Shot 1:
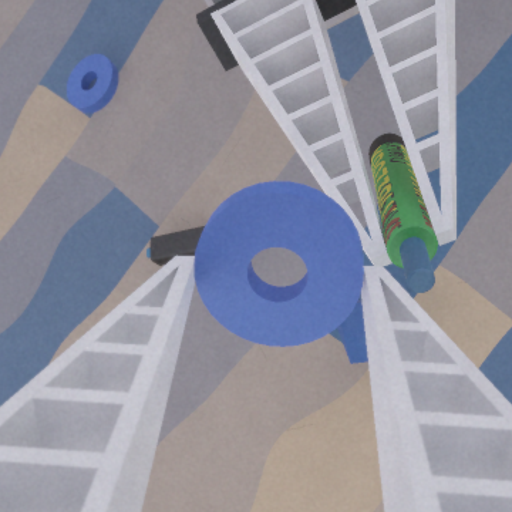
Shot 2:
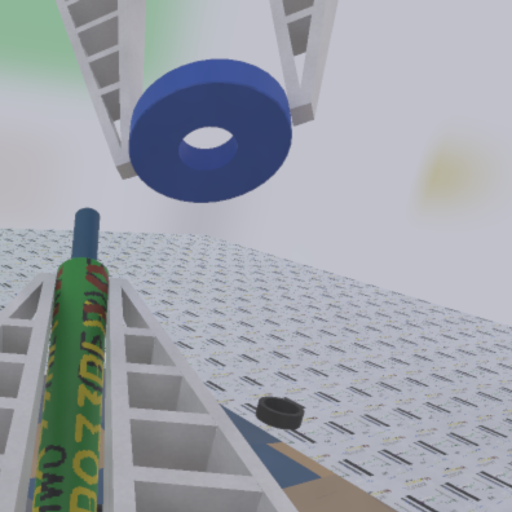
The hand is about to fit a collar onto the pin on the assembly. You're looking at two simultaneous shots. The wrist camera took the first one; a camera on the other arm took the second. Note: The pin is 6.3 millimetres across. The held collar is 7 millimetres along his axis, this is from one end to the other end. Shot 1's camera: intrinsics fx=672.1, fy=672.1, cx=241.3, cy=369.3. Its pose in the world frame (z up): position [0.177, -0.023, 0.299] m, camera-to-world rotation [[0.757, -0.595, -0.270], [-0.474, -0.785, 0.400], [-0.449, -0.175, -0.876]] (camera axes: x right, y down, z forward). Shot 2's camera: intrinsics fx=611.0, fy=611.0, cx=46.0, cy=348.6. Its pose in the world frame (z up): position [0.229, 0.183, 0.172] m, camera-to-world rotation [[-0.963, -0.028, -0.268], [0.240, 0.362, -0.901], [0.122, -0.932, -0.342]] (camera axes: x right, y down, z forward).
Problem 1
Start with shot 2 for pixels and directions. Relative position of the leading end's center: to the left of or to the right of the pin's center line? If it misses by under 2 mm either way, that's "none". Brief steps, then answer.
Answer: Leading end at [207, 149], pin at [87, 214]
Gap along the axis ≈ 4.4 mm
Pushed straight on, it lands at [208, 163]
Its miss has a component of 119.2 px right
Scale that way ≈ 4.25 px/mm
Offset = 119.2 / 4.25 = 28.0 mm
Answer: right
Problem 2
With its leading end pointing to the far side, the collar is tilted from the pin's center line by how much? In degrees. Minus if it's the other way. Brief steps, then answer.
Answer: Leading end at [207, 149]
10 mm back along its center line: [207, 118]
If it were straight, that would be at [206, 119]
The difference has a component of 0.5 px to the near side
At about 3.52 px/mm, that's 0.5 / 3.52 = 0.1 mm
Its rear end leans asin(0.1 / 10) = 1° that way, so its leading end points to the far side
Answer: 1
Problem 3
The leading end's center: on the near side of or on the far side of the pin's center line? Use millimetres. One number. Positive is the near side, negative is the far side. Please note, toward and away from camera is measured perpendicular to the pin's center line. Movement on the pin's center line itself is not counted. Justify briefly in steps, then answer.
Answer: Shot 2: leading end at [207, 149], pin at [87, 214]
Shot 1: leading end at [280, 260], pin at [421, 282]
Let g be the gap along the axis, d the offset away from shot 2's camera, and s the offset to the right in shot 2
s ≈ 28.0 mm
In shot 2 it looks 16.2 mm out along the axis: 0.74 g - 0.66 d + 0.08 s = 16.2
In shot 1 it looks -12.7 mm out along the axis: 0.49 g + 0.87 d - 0.03 s = -12.7
Solving: g = 4.5 mm, d = -16.1 mm
Answer: 16.1
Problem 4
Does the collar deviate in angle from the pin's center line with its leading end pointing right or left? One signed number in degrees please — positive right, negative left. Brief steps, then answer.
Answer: Leading end at [207, 149]
10 mm back along its center line: [207, 118]
If it were straight, that would be at [206, 119]
The difference has a component of 1.6 px right
At about 4.39 px/mm, that's 1.6 / 4.39 = 0.4 mm
Its rear end leans asin(0.4 / 10) = 2° that way, so its leading end points left
Answer: -2
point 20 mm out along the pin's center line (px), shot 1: [433, 328]
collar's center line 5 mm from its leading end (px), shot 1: [278, 270]
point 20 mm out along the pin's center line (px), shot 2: [92, 158]
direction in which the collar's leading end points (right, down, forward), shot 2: [-0.13, 0.87, -0.47]
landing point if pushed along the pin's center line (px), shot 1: [281, 251]
